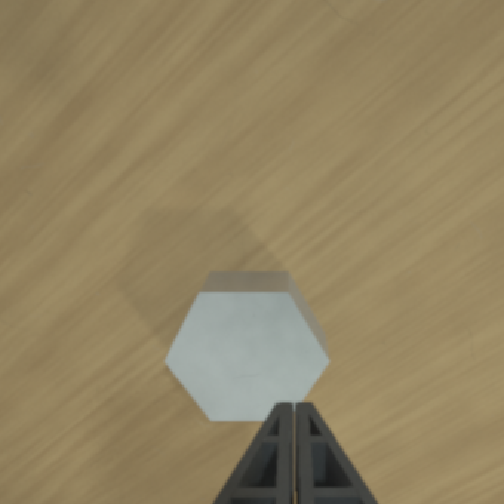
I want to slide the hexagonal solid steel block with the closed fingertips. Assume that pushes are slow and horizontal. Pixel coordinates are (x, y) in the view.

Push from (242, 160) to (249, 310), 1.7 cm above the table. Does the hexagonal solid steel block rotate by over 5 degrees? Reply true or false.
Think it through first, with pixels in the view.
In the view, it goes mostly down.
The center of mass is at (249, 346). Projected to the push's height, it's at (248, 351).
The push's line passes through the center of mass.
Pushing down, through the center of mass, slides it with almost no turn.
Answer: false
